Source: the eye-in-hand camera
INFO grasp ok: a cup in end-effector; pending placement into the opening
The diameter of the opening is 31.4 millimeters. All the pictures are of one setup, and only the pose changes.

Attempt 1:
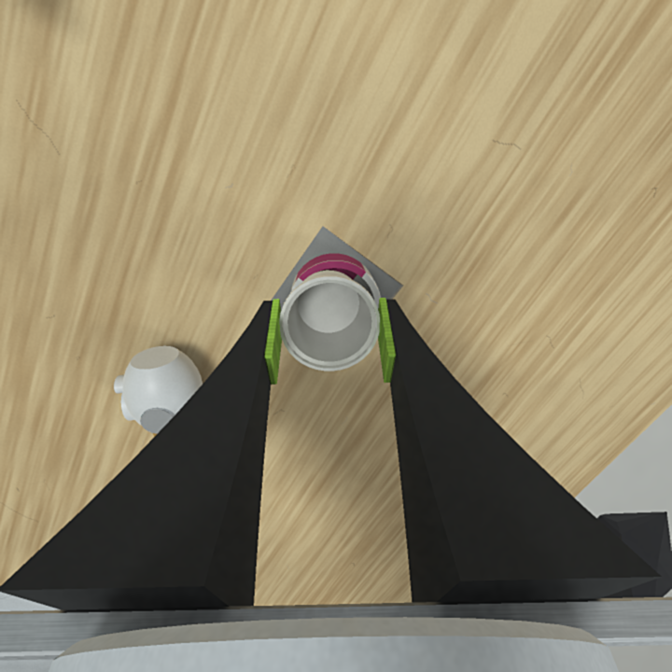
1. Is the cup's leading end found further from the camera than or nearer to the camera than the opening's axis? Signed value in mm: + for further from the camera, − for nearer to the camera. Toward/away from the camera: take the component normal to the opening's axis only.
-2.8
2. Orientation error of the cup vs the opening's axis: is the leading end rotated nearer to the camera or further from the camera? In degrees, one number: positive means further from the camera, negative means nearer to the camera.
0
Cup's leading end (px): (328, 303)

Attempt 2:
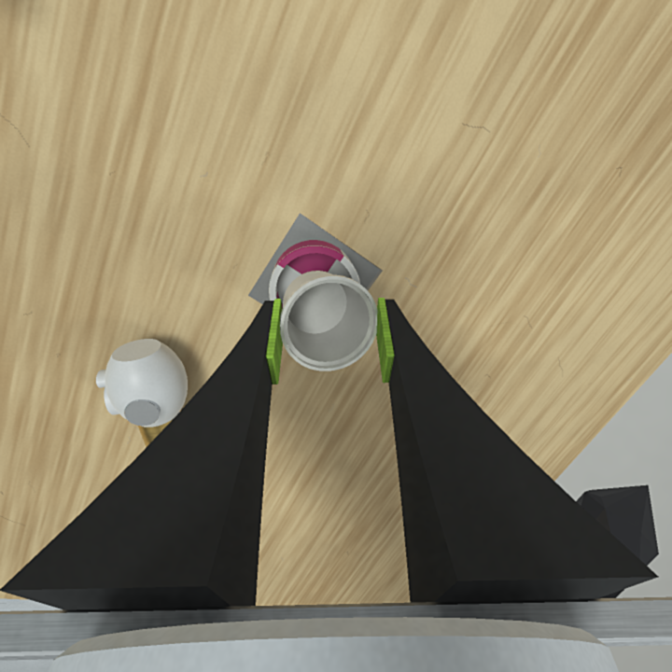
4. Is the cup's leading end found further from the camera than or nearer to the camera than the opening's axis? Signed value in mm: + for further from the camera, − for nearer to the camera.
2.4
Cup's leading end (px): (316, 303)

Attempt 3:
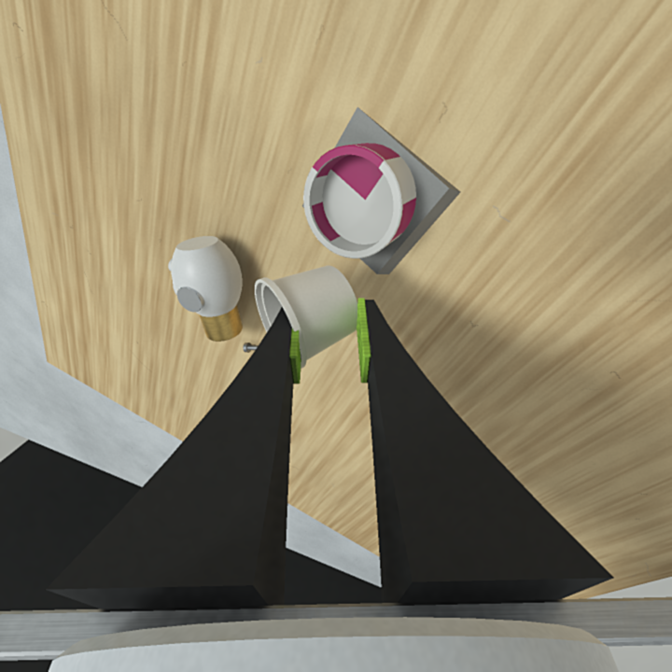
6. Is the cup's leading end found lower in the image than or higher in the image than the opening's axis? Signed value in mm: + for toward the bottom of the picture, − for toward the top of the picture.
30.7
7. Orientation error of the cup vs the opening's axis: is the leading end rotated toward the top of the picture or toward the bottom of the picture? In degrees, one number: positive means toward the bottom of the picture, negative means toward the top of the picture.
-8
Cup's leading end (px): (338, 299)

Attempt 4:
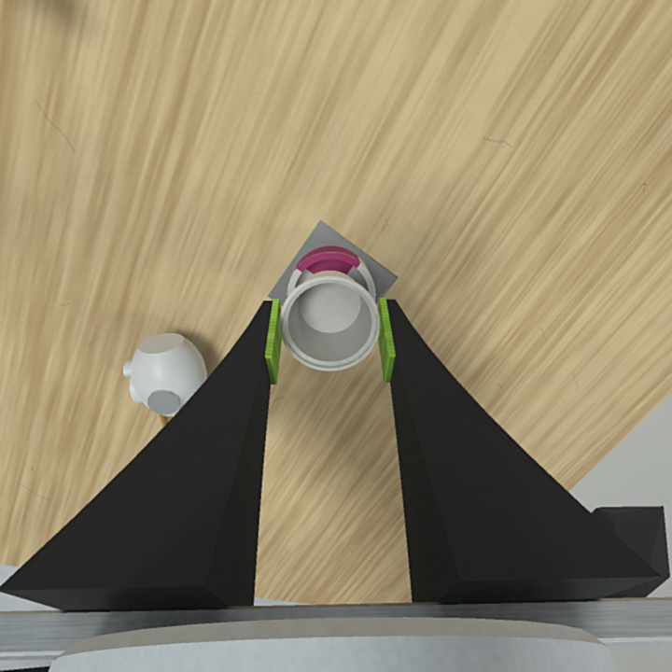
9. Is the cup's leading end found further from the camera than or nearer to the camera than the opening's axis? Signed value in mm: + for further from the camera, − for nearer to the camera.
-0.9
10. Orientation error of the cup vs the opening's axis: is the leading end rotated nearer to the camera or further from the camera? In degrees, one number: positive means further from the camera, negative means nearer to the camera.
0
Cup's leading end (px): (329, 303)

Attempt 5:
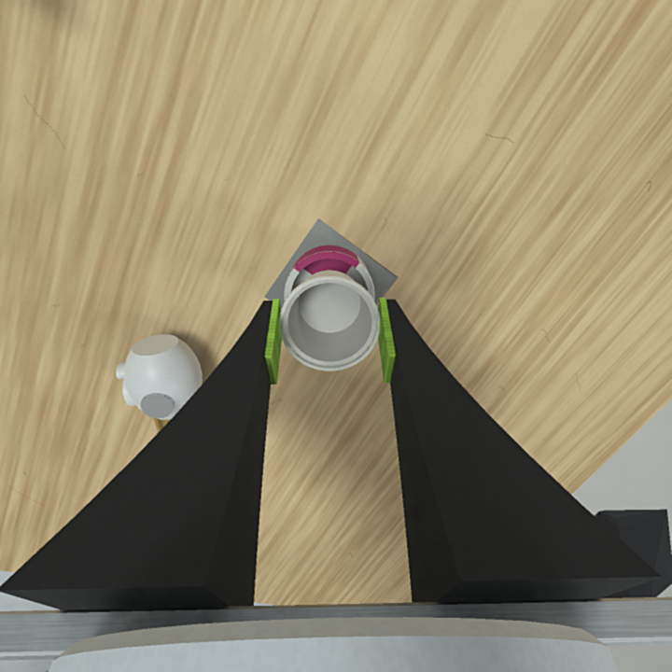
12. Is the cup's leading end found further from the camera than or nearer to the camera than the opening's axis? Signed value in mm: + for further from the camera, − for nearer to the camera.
0.0
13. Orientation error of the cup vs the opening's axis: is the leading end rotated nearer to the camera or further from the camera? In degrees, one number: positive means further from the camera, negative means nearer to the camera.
0
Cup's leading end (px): (329, 303)

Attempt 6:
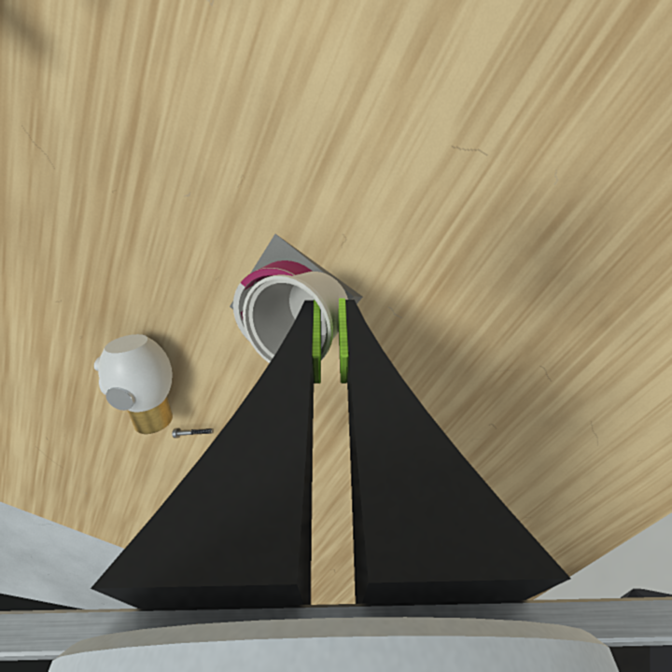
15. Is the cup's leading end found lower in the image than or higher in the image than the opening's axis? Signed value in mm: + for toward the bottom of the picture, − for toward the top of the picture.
-5.8
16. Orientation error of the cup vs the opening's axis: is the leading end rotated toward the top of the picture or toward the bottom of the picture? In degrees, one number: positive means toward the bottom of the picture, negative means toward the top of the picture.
0
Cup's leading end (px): (317, 304)

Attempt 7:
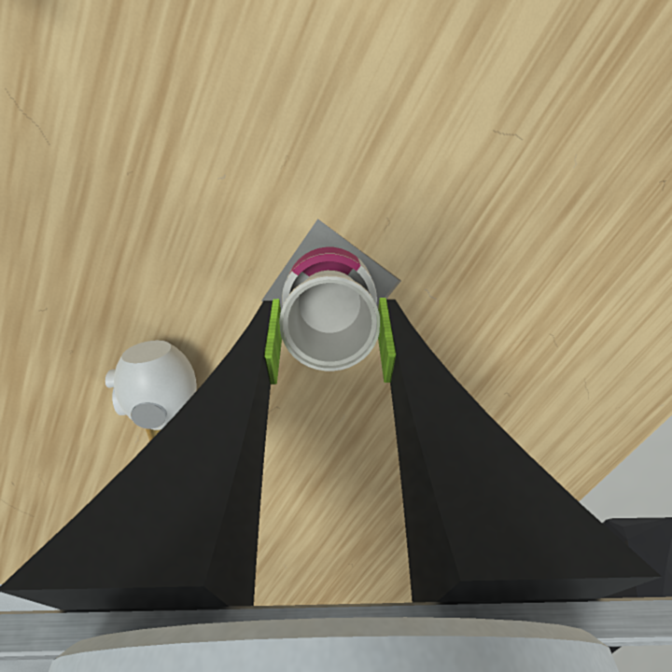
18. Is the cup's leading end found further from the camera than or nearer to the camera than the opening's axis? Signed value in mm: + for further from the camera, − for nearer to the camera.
0.4
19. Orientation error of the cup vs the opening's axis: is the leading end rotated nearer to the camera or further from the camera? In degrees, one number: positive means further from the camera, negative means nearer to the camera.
0
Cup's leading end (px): (329, 303)

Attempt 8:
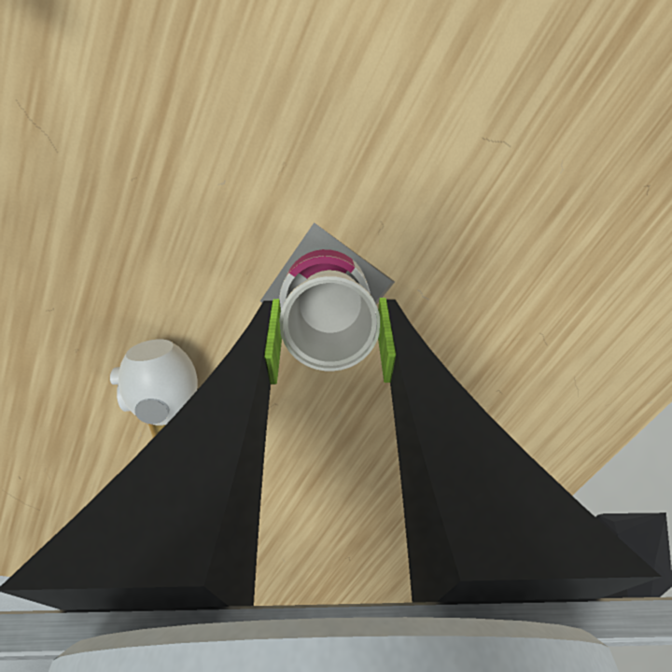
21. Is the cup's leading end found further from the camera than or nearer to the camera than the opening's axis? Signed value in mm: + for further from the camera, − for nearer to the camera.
-1.5
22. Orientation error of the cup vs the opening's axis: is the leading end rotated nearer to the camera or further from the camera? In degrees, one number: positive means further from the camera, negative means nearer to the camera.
0
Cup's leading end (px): (330, 303)
